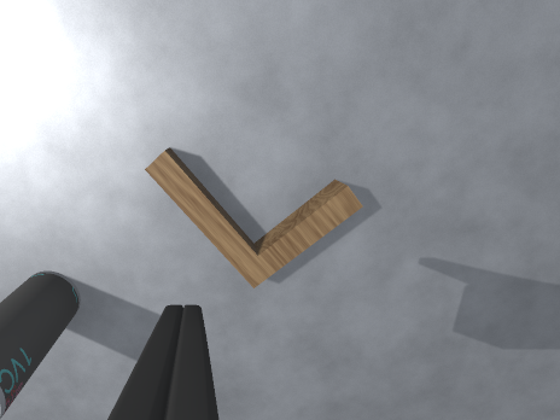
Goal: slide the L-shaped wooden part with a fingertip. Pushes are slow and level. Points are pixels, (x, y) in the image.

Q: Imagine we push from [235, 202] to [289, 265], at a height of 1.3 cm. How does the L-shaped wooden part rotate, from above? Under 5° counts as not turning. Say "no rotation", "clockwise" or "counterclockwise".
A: no rotation
